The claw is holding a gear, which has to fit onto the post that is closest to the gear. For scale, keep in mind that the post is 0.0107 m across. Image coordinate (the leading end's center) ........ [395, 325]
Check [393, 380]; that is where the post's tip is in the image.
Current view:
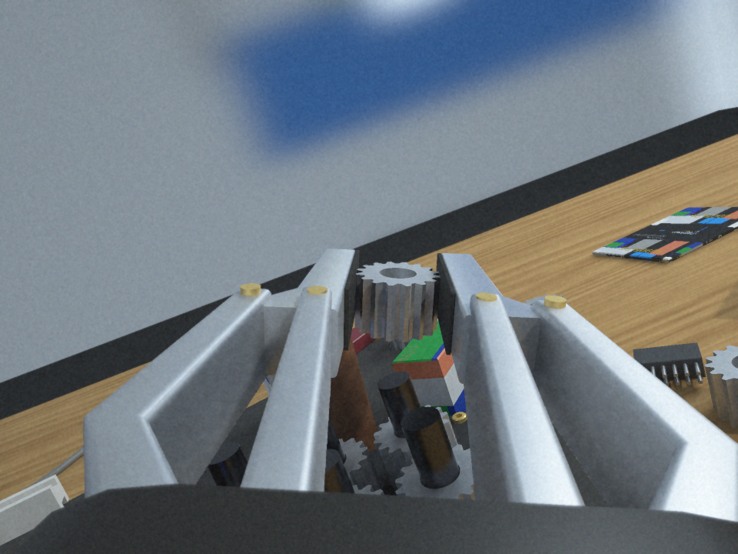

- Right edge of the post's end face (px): [409, 374]
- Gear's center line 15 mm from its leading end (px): [397, 279]
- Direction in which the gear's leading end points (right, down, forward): [-0.03, 0.96, 0.29]
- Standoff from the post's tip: 16.1 mm
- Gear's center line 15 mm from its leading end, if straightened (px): [380, 280]
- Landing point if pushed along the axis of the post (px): [411, 370]

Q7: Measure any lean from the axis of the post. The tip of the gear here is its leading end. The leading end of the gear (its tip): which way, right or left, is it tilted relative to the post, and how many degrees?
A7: Left, 20.4°

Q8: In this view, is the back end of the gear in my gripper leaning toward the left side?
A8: No

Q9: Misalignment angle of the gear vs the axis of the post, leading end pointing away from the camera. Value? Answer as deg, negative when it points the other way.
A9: +5.4

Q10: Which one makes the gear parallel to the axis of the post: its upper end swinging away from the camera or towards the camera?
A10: Away

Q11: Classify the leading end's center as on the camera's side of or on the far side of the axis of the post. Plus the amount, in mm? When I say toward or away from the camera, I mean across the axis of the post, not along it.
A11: Far side, 2.1 mm

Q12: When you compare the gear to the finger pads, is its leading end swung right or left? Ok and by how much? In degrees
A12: 0.0°
